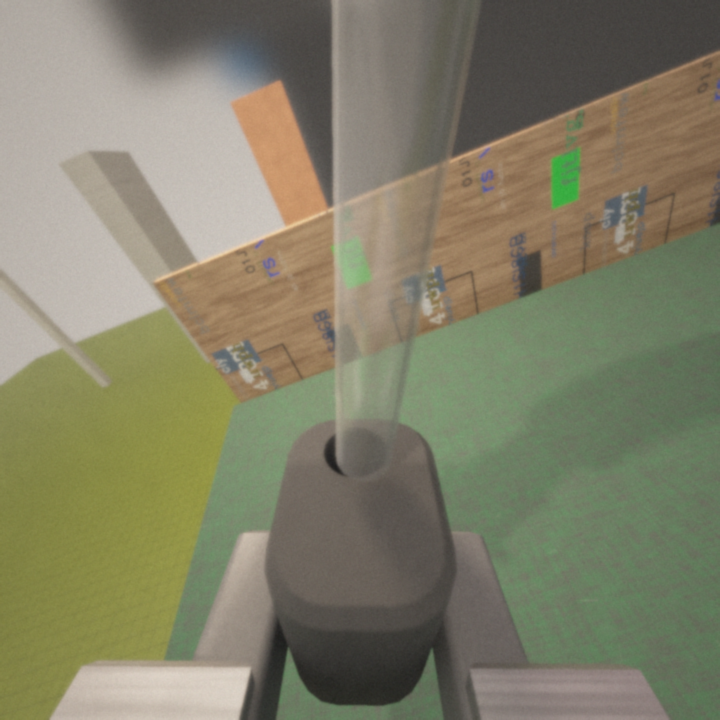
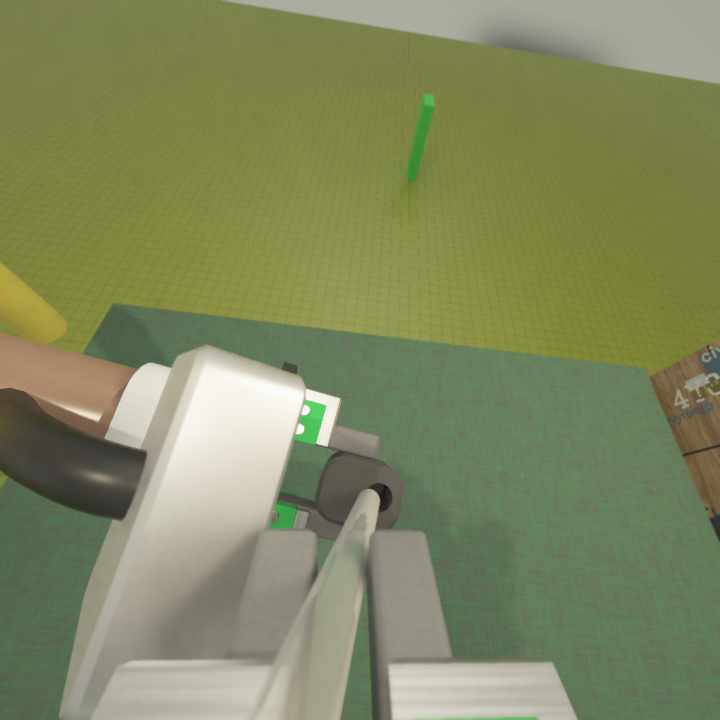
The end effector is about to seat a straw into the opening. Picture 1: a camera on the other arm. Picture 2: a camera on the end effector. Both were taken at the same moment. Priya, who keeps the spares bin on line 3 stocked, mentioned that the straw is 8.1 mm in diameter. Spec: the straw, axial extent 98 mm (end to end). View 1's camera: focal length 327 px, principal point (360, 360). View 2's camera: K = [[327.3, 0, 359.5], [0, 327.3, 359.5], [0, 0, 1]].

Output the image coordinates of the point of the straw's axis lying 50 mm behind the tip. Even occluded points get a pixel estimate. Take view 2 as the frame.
(351, 551)
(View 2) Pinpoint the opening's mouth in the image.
(378, 497)
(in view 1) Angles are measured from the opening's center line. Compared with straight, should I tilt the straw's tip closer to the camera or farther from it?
Closer to the camera.
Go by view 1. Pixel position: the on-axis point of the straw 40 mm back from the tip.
(393, 133)
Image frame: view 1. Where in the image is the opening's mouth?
(355, 450)
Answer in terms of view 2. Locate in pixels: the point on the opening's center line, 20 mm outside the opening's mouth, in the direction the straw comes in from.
(385, 510)
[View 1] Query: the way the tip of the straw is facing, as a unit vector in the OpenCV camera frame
[-0.04, 0.75, 0.66]
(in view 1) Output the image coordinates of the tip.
(363, 455)
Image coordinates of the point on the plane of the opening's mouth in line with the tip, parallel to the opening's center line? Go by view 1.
(363, 470)
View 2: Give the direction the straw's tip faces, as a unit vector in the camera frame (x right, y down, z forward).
[0.10, 0.20, 0.98]
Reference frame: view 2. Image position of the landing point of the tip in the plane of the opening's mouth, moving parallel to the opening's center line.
(368, 498)
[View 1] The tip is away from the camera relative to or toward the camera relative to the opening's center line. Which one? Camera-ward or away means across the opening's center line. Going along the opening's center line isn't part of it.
Toward
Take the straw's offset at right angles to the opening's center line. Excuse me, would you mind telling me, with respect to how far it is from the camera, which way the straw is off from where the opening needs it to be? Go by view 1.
Too near the camera
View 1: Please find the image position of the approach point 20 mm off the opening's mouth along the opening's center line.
(354, 347)
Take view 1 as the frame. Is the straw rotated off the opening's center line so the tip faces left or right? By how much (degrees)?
Left, 2°
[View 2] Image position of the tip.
(368, 500)
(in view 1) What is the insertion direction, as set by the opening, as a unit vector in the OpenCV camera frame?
[0.00, 0.83, 0.56]
